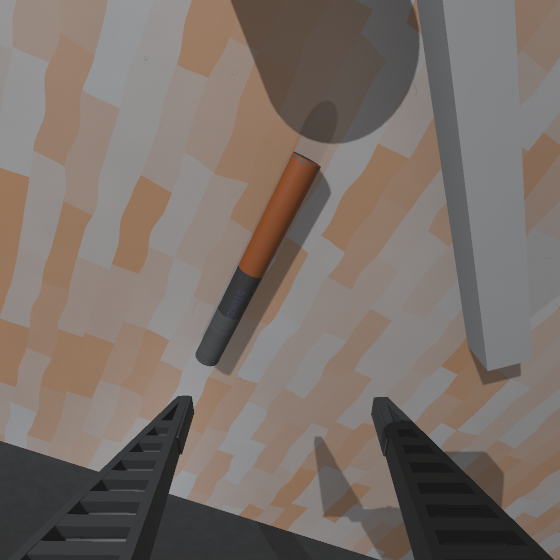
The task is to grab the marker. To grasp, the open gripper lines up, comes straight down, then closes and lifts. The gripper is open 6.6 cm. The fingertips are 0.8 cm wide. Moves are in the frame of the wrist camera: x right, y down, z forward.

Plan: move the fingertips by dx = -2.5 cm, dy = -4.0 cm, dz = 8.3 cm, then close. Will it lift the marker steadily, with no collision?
Yes

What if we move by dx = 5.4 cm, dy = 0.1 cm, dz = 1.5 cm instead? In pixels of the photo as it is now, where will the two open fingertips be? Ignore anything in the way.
(333, 393) and (494, 394)

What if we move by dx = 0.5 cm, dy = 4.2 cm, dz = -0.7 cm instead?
(202, 532) and (391, 534)
